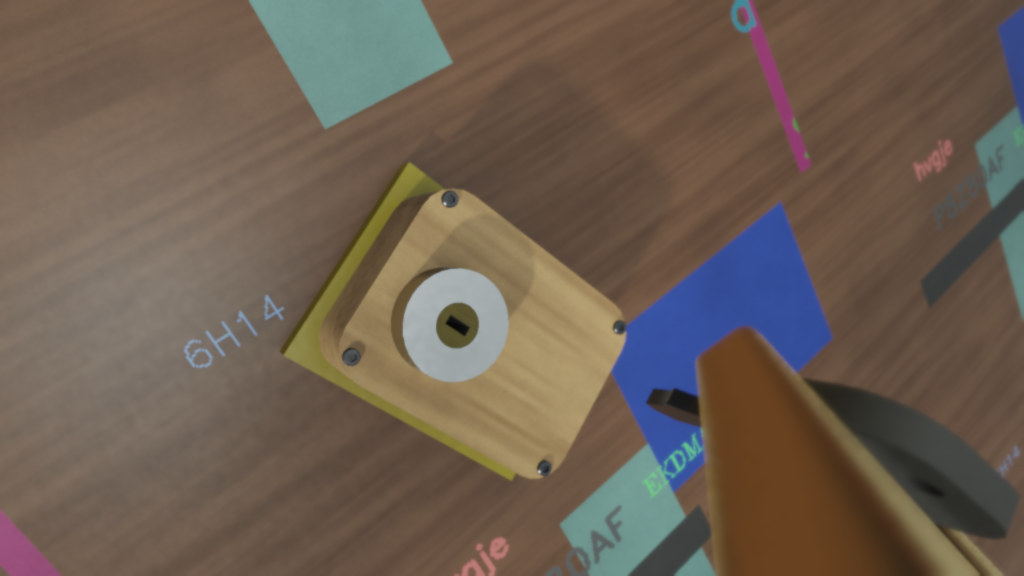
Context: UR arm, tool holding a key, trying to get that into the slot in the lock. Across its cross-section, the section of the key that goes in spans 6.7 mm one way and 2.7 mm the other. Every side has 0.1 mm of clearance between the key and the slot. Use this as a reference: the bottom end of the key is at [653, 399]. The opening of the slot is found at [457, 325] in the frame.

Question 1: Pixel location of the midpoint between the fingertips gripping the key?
[801, 414]

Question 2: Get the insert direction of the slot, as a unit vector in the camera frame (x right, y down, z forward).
[-0.46, -0.06, 0.89]

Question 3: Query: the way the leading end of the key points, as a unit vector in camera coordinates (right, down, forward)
[-0.40, 0.00, 0.91]

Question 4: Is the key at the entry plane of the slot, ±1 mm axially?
no

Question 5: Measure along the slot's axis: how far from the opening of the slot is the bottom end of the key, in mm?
84.0 mm

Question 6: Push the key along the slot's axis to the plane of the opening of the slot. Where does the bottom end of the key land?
[450, 334]

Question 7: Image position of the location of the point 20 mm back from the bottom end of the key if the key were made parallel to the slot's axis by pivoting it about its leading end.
[755, 431]

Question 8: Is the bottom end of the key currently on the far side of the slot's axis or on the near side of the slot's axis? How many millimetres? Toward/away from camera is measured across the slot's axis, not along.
1.2 mm to the near side

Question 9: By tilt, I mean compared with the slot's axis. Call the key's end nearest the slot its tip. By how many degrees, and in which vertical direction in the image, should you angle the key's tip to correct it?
2° up

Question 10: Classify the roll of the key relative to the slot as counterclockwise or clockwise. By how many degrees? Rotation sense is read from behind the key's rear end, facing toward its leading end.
2° clockwise

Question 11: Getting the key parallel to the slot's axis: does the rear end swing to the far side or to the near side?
far side

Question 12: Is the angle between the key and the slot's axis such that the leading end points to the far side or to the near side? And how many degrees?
5° to the far side
